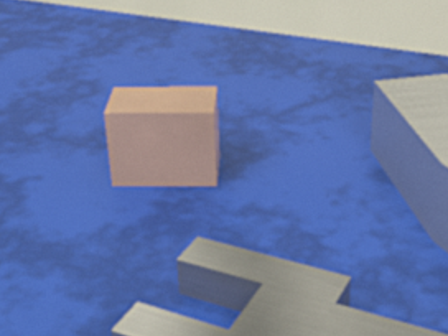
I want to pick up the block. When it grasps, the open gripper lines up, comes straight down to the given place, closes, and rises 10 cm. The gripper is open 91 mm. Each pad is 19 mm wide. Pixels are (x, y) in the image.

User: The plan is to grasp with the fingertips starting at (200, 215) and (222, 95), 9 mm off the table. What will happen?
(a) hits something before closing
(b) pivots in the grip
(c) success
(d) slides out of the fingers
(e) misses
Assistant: c
